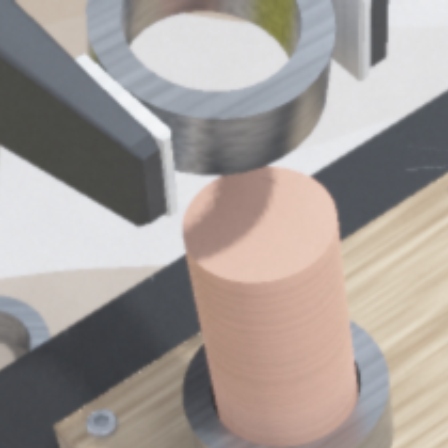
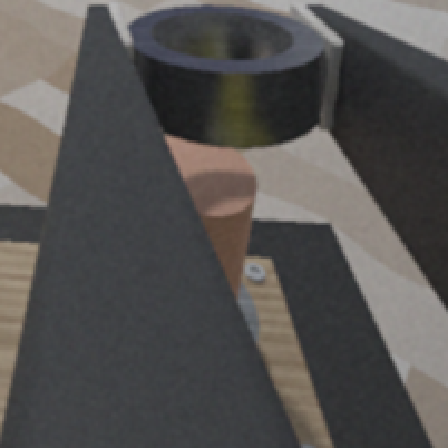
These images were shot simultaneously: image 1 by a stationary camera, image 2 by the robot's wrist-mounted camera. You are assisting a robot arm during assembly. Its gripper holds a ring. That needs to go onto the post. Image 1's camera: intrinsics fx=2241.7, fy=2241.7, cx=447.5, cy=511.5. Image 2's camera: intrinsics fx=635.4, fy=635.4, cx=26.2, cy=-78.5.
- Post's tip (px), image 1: (259,223)
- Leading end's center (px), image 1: (208,79)
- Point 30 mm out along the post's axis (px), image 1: (232,58)
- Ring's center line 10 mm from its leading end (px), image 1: (211,28)
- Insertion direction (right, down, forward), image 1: [0.04, 0.57, 0.82]
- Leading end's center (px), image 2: (219,101)
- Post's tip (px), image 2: (198,172)
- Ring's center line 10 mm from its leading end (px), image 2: (220,43)
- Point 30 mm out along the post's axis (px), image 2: (216,34)
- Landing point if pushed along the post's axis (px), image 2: (206,200)
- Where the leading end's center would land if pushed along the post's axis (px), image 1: (228,194)

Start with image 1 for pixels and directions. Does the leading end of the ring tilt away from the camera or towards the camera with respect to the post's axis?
Away

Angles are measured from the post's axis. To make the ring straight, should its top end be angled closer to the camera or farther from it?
It should be angled farther from the camera.

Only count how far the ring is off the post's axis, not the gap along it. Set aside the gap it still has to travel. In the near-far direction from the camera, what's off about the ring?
It's too far from the camera.

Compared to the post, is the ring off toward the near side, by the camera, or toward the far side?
Toward the far side, 6.0 mm.

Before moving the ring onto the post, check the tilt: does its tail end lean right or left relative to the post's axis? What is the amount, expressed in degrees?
Right, 9 degrees

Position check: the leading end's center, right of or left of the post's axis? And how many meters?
Left, 0.0035 m

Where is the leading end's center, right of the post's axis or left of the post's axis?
Left
